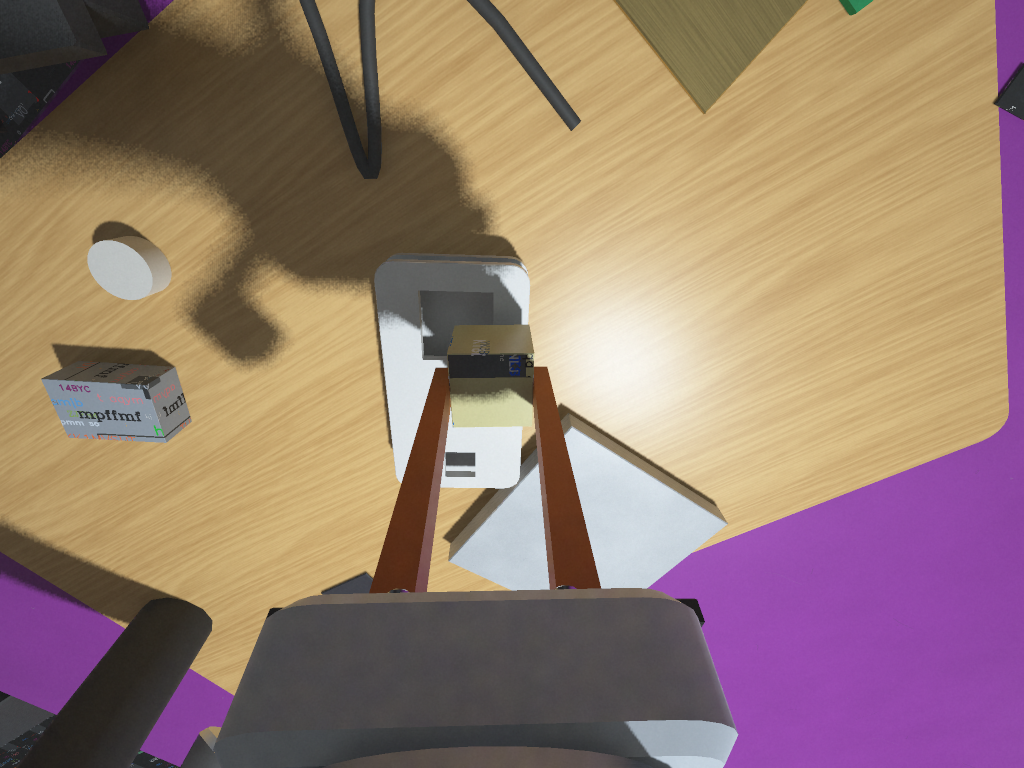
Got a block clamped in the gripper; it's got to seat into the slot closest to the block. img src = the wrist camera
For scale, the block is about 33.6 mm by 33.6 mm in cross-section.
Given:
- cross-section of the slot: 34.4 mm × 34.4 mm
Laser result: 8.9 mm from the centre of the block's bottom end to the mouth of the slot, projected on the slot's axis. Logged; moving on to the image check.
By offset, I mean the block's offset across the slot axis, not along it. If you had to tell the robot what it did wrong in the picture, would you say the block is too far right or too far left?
I'd say it's too far right.
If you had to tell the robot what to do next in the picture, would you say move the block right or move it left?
I'd say move it left.
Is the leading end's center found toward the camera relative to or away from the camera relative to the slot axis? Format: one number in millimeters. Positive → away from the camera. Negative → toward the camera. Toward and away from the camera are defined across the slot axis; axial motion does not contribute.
9.3
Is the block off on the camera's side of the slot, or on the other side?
the other side
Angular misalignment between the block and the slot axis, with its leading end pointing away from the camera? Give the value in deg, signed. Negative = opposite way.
0
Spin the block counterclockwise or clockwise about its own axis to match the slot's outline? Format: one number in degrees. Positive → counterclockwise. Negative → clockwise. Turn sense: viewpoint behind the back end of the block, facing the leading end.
-2
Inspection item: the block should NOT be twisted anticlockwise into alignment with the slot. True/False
True
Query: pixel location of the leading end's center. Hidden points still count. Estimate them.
(493, 358)
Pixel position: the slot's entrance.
(456, 327)
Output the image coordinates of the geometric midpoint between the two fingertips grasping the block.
(492, 376)
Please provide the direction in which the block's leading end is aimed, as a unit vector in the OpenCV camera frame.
[-0.02, -0.46, 0.89]
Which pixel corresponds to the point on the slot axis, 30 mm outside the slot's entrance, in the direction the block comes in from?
(450, 352)
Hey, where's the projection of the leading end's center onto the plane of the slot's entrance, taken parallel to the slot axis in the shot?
(493, 351)
